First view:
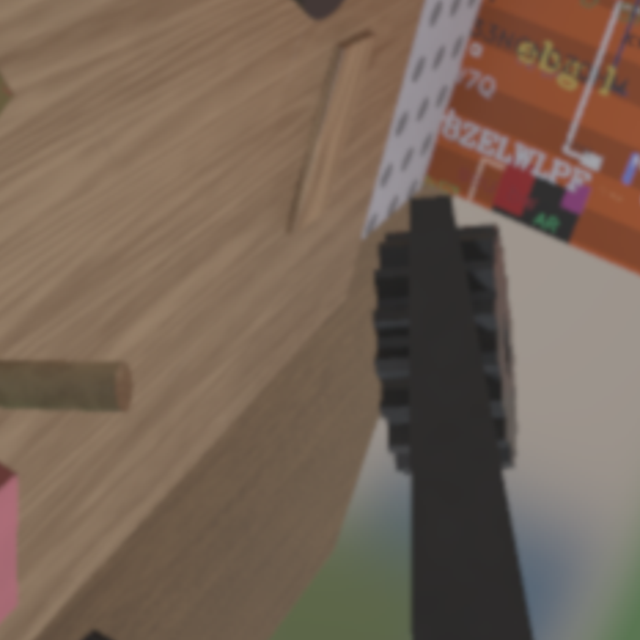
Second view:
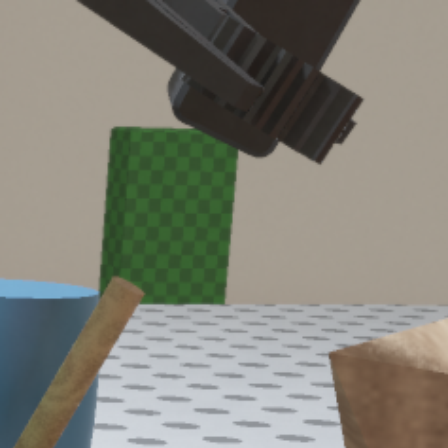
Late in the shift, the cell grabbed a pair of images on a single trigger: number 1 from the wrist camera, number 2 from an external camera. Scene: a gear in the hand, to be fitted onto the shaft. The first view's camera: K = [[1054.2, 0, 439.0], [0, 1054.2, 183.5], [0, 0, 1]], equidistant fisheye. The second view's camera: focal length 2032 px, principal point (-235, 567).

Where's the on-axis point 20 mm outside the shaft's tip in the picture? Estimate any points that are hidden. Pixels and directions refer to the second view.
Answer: (190, 180)
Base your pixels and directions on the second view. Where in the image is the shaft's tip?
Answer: (128, 285)
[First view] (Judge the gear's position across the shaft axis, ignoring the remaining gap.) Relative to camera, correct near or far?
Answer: Far
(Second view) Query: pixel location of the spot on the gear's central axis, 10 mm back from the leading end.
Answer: (286, 67)
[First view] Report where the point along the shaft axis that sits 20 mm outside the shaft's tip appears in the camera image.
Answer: (291, 387)
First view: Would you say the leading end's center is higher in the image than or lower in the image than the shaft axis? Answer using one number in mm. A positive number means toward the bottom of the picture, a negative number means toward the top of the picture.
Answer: -3.7
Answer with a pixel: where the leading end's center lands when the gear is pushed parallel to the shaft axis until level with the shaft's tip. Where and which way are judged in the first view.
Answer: (114, 354)
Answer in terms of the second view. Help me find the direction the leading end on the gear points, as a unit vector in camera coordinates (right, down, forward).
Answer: [-0.49, 0.81, 0.32]
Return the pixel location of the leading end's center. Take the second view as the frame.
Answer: (250, 122)
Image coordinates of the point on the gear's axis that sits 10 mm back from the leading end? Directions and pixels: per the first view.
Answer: (487, 347)
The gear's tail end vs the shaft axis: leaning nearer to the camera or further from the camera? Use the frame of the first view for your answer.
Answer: Nearer
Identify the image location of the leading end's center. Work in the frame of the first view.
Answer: (396, 353)
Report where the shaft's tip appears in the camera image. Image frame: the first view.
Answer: (124, 386)
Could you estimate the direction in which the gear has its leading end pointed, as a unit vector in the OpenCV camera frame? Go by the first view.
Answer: [-0.99, 0.09, 0.11]
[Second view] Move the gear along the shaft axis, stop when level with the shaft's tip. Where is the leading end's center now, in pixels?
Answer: (149, 293)
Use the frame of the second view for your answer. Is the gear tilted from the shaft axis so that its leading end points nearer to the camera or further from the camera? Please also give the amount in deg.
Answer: Nearer, 5 deg
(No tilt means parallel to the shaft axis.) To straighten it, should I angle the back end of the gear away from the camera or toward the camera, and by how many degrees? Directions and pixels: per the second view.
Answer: Toward the camera, 5 degrees
